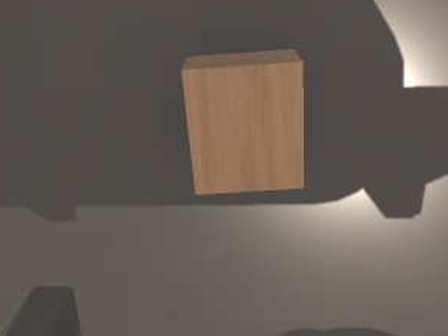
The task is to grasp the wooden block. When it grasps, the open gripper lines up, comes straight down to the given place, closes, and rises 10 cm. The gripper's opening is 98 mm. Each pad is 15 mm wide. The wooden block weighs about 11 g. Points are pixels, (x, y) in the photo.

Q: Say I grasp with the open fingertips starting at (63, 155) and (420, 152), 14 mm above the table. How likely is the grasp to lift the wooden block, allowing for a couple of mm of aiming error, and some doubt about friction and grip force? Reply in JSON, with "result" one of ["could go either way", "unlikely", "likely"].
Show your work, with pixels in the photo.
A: Way in: clear.
The fingers overlap it by 3 mm from their tips.
Width at the pads: 30 mm
Once gripped, the pads press on it head-on.
Weight: about 11 g
Center of mass: (245, 121), 8 mm horizontally from the middle of where it's gripped
The pads can hold that.
Answer: {"result": "likely"}
